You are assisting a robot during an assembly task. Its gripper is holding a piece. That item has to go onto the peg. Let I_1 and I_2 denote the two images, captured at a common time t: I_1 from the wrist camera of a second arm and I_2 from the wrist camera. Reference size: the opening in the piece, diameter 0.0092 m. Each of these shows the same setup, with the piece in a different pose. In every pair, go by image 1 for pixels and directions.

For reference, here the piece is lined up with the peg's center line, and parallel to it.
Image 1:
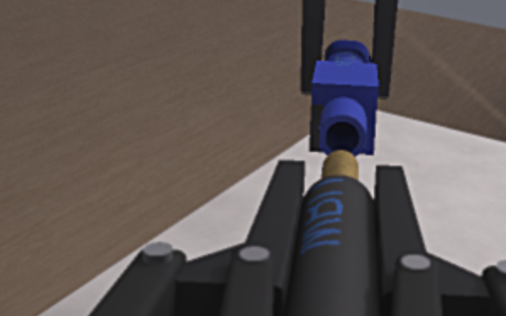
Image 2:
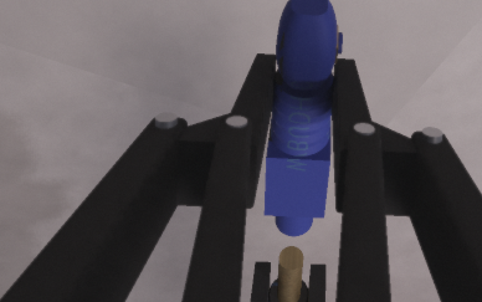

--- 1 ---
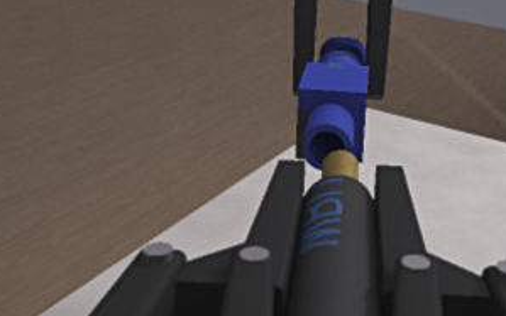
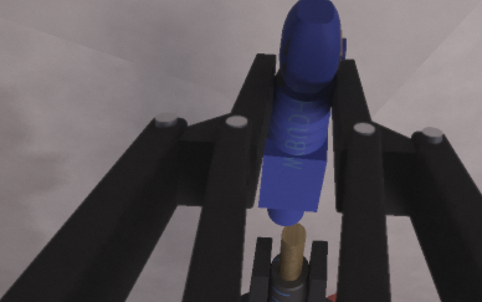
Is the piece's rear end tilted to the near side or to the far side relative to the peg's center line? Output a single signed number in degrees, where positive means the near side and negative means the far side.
2
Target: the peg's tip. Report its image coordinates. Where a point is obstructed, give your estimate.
[340, 168]

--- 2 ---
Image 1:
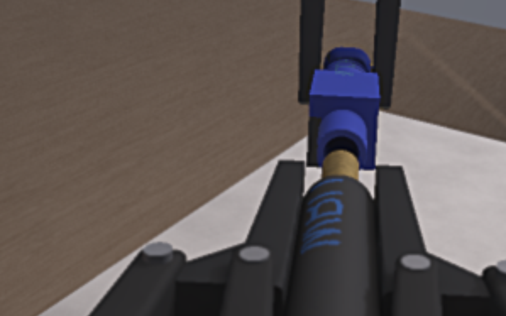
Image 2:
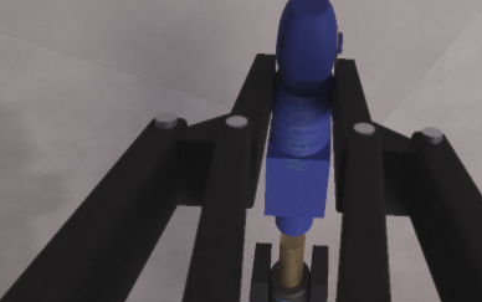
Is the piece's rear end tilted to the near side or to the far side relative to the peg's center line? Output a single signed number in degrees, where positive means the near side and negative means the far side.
0
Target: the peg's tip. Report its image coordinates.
[340, 168]
